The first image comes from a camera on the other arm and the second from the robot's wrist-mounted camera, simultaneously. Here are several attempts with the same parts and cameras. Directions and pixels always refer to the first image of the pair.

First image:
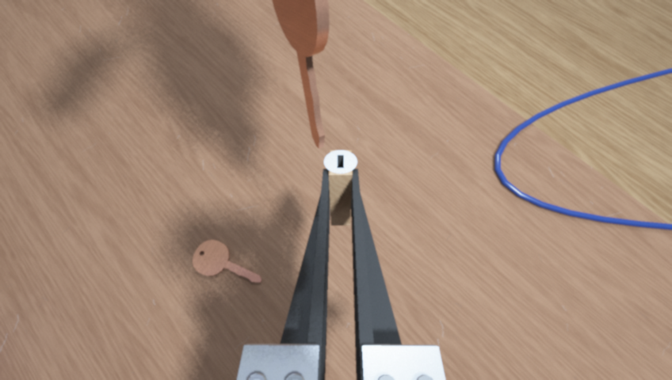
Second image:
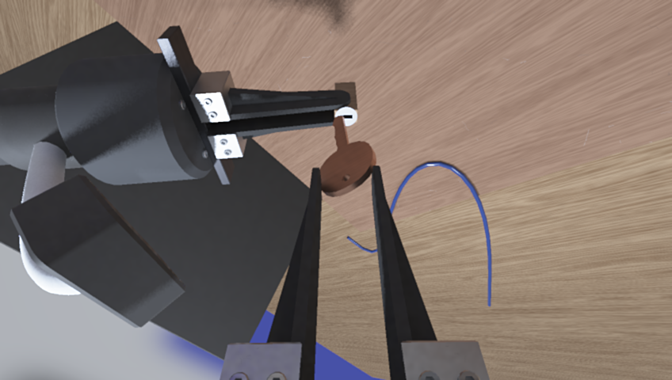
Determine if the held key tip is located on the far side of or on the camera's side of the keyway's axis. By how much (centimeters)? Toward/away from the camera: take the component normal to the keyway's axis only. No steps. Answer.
camera's side, 0.45 cm
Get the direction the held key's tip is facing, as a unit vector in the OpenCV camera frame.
[0.09, 0.71, 0.70]
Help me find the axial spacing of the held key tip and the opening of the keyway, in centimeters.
1.18 cm

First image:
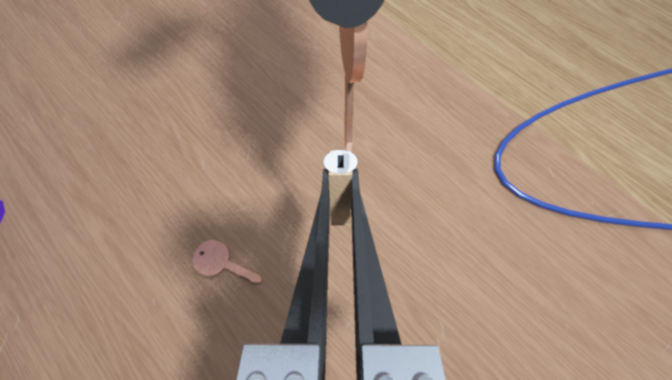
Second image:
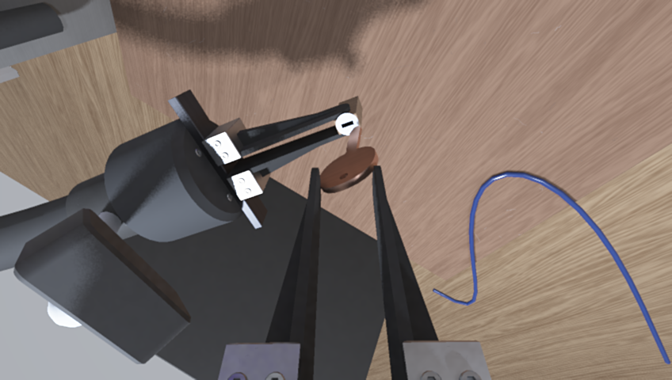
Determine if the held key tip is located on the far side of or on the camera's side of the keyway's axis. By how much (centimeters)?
far side, 0.44 cm
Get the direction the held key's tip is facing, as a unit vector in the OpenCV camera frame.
[0.01, 0.62, 0.79]
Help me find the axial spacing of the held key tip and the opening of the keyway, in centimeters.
0.27 cm

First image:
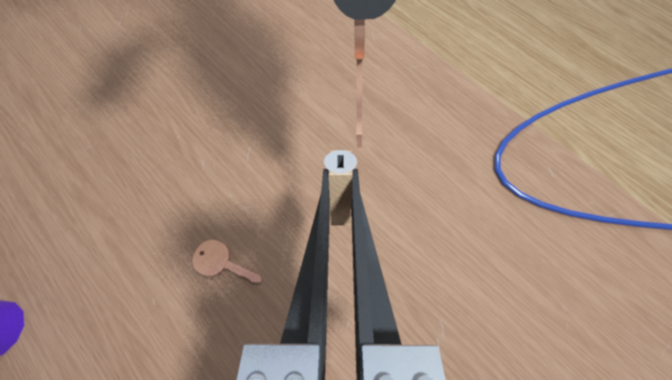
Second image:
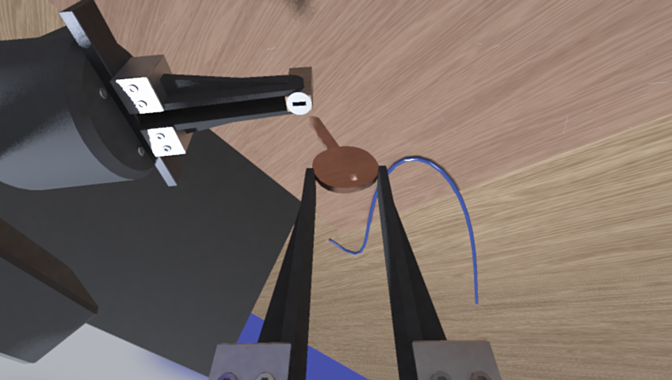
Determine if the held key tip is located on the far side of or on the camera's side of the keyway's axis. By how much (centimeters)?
far side, 0.58 cm
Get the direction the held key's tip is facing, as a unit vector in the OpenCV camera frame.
[0.03, 0.87, 0.50]
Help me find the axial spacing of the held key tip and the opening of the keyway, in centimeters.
0.26 cm

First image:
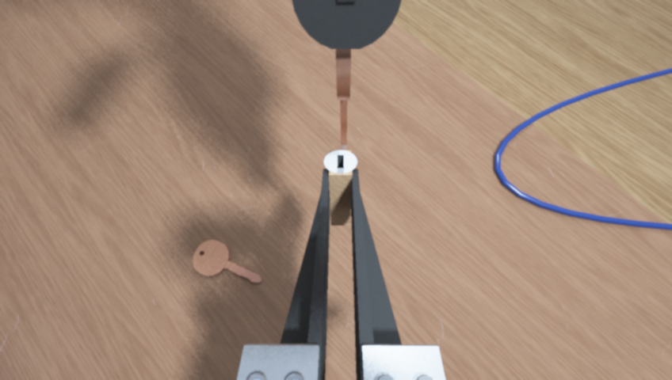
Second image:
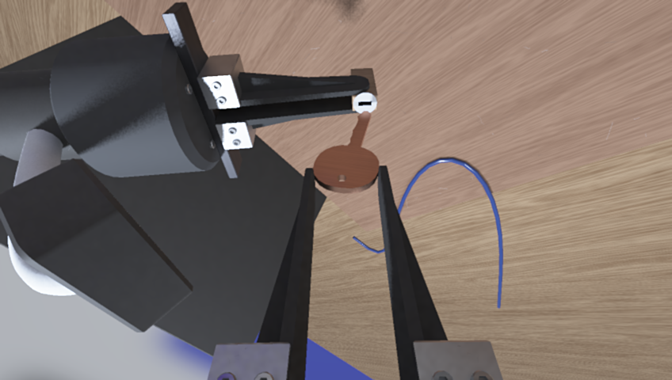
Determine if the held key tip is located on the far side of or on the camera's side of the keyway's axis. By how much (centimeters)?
far side, 0.01 cm
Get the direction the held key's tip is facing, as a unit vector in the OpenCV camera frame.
[0.02, 0.44, 0.90]
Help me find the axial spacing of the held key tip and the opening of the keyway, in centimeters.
0.71 cm

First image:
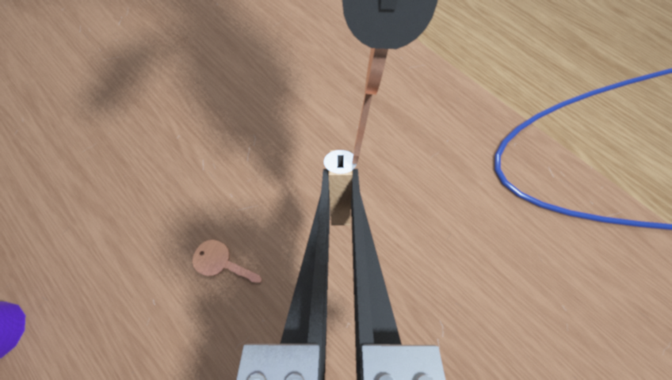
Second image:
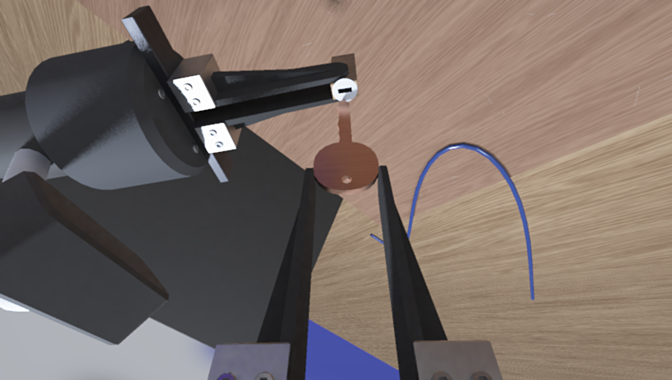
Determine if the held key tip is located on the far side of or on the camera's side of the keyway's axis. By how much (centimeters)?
camera's side, 0.17 cm
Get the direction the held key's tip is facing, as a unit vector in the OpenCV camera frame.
[-0.10, 0.65, 0.76]
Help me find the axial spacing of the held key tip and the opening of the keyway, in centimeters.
0.15 cm
